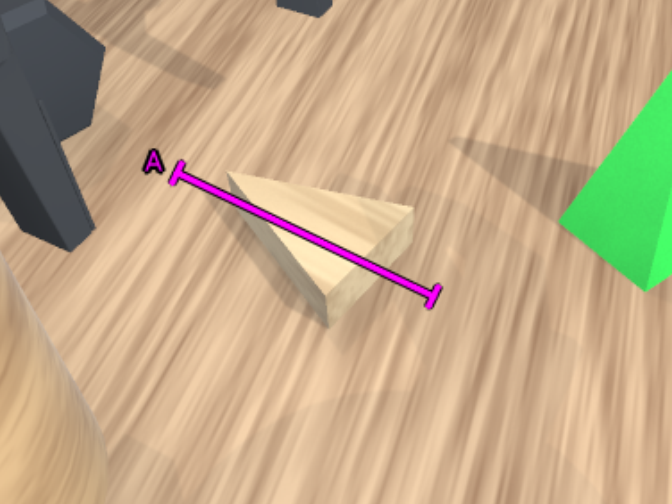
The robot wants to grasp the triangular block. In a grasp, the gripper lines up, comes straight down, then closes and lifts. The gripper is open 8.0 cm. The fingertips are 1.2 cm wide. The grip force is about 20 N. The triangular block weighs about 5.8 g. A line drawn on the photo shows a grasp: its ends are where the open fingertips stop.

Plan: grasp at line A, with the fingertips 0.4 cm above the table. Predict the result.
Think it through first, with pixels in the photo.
Open fingertips: [177, 172] and [433, 296]
Way in: clear.
The fingers overlap it by 0.8 cm from their tips.
Width at the pads: 4.6 cm
Once gripped, the pads press on it head-on.
Weight: about 5.8 g
Center of mass: [321, 239], 0.8 cm horizontally from the middle of where it's gripped
The pads can hold that.
Answer: It's held firmly, and lifts cleanly.
